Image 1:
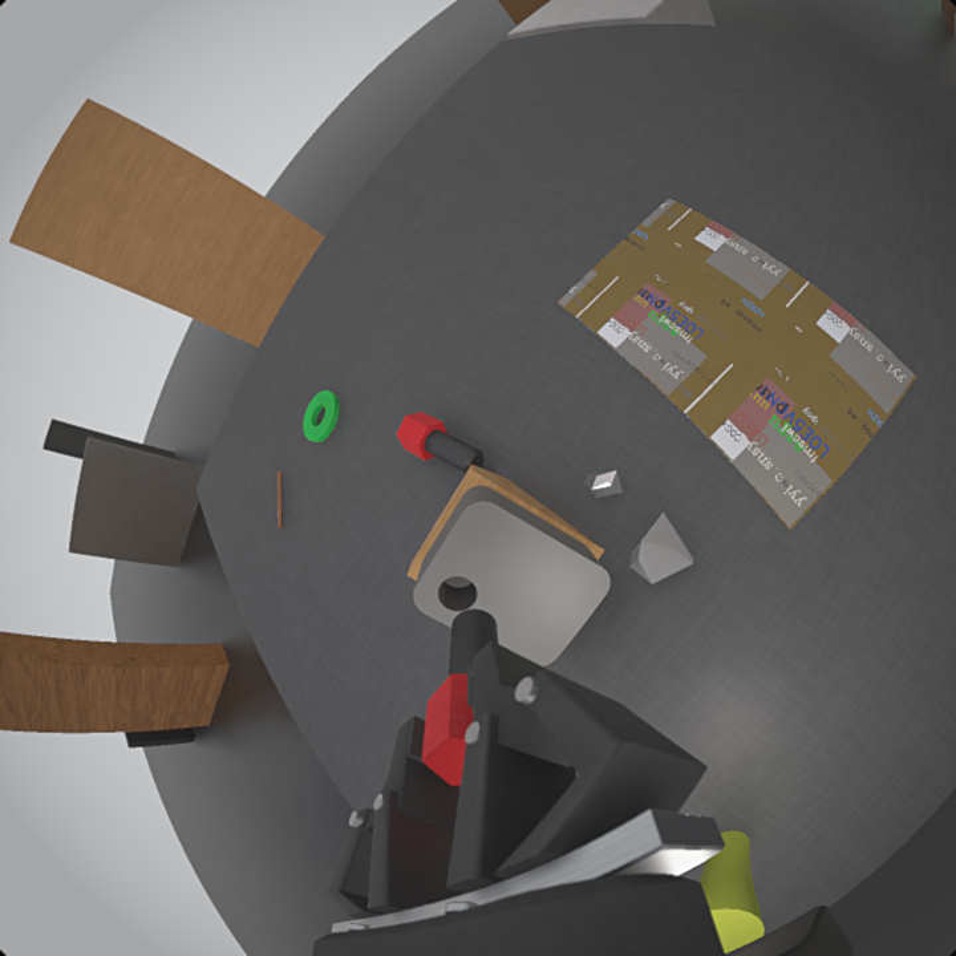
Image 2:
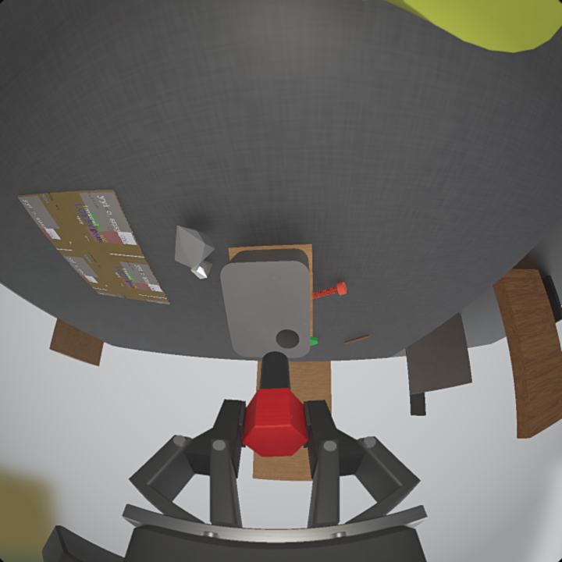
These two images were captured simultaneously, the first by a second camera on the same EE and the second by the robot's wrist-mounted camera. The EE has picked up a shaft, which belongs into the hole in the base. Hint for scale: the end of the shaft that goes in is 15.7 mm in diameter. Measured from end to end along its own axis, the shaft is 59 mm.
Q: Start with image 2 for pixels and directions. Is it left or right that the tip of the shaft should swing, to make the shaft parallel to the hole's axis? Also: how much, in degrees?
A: 5.6 degrees right
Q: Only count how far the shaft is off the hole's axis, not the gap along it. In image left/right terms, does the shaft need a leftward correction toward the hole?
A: No
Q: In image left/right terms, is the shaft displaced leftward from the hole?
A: Yes
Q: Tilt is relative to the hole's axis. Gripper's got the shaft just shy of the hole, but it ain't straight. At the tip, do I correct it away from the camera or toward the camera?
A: Toward
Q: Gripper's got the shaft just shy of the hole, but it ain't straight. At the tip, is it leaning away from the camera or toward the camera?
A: Away
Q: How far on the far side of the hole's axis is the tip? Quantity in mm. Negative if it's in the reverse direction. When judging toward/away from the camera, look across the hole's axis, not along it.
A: -3.4
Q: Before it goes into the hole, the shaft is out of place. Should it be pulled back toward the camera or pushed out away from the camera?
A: Pushed out
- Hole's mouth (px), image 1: [457, 594]
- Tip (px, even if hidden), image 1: [474, 623]
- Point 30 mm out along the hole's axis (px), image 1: [455, 631]
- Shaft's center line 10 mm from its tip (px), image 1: [474, 641]
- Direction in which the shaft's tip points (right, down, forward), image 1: [-0.02, -0.30, 0.95]
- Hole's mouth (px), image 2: [287, 339]
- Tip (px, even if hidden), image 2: [275, 360]
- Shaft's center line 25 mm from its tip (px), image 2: [274, 389]
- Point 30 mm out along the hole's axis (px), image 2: [284, 368]
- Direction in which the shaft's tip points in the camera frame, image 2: [-0.02, -0.30, 0.95]
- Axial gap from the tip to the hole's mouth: 28.0 mm
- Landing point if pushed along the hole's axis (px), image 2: [279, 334]
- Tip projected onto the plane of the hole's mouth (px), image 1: [473, 589]
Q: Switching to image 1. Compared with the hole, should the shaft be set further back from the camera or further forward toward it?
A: Further back
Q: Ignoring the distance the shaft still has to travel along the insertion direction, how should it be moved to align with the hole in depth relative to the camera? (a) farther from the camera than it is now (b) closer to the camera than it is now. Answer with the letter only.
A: a
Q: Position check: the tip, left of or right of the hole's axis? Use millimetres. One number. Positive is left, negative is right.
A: -6.4
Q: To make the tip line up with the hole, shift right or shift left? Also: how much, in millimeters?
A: 6.4 mm left
